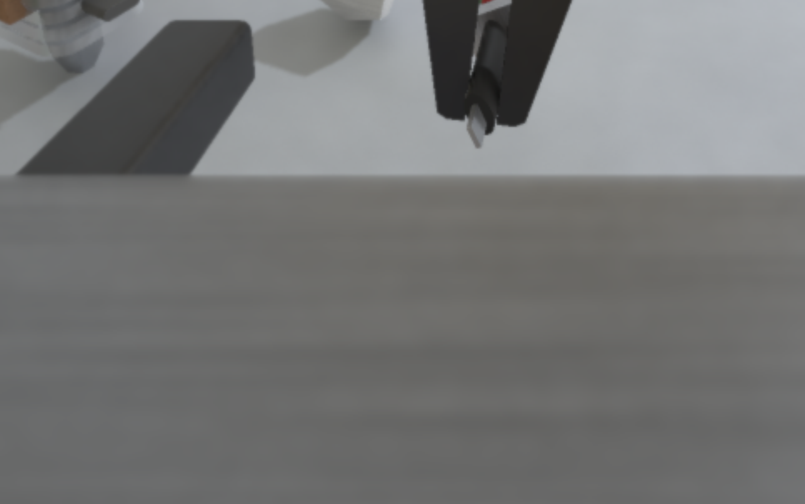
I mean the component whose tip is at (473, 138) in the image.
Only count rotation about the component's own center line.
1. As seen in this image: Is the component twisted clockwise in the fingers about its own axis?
No

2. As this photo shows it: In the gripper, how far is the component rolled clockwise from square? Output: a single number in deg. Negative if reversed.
-30

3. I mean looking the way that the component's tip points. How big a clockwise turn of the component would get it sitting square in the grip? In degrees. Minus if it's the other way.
-30
